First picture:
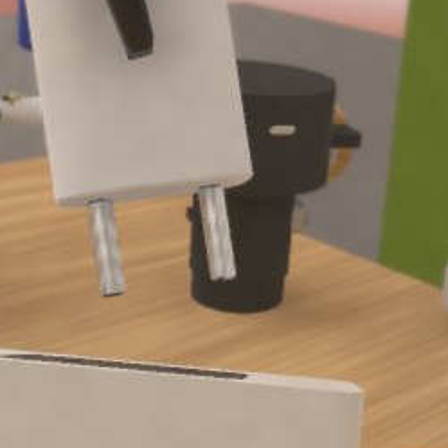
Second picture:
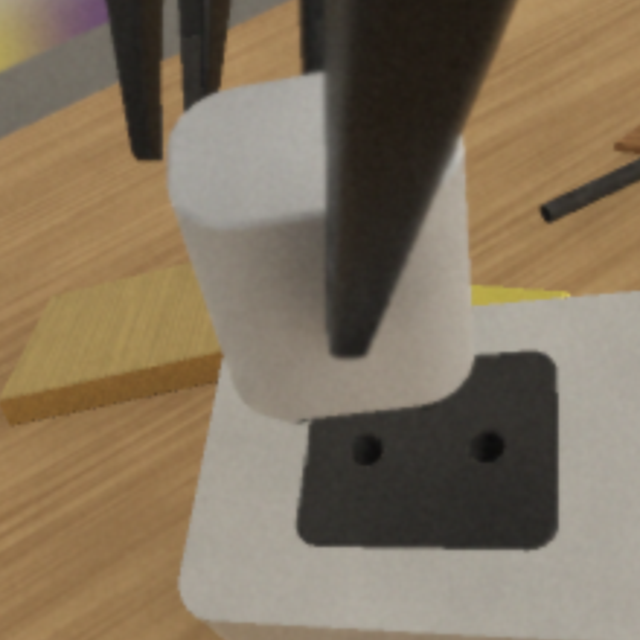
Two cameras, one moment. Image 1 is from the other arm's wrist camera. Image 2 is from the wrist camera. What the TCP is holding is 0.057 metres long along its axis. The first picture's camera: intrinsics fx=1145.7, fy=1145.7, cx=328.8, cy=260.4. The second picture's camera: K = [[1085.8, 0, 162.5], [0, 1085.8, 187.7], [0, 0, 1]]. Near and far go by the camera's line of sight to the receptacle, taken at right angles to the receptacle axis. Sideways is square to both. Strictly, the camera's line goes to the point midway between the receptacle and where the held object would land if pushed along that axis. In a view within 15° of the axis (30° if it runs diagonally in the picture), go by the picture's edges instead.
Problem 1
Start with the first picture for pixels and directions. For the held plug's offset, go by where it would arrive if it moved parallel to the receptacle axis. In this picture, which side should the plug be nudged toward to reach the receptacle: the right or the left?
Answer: It should be nudged toward the left.
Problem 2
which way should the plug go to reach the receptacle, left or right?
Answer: left
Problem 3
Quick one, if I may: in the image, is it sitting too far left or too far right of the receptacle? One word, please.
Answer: right
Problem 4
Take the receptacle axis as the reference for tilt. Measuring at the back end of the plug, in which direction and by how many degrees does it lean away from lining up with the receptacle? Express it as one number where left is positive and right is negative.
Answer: +14°
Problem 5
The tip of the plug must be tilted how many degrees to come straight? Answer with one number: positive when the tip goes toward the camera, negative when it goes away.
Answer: +2°
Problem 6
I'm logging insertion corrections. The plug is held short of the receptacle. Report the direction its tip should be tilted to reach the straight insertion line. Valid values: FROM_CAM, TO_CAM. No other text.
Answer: TO_CAM
